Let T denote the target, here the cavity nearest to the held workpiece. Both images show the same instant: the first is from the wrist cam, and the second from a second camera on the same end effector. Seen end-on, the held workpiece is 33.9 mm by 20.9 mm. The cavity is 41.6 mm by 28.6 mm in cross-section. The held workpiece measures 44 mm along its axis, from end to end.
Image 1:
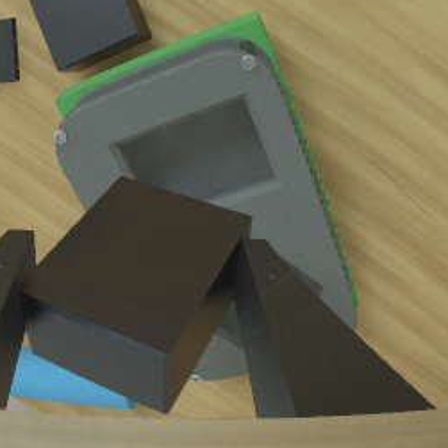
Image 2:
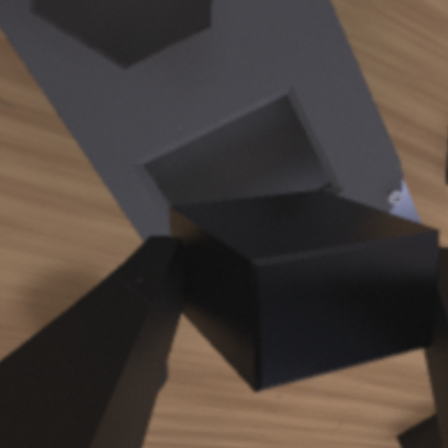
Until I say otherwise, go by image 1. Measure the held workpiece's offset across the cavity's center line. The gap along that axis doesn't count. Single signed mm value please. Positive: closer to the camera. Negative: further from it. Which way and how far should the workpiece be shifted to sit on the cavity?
-1.4
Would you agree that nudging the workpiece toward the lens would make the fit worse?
Yes
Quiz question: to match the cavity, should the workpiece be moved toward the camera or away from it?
Away from it
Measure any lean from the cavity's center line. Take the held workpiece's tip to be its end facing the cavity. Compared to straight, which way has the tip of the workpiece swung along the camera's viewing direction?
Toward the camera
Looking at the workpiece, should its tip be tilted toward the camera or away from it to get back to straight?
away
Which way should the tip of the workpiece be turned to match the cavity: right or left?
Left
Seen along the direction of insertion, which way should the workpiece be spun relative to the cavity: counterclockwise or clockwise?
It should be spun counterclockwise.
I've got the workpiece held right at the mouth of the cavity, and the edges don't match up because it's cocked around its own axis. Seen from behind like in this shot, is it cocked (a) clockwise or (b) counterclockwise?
a
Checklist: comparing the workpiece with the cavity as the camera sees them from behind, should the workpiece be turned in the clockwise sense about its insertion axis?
No
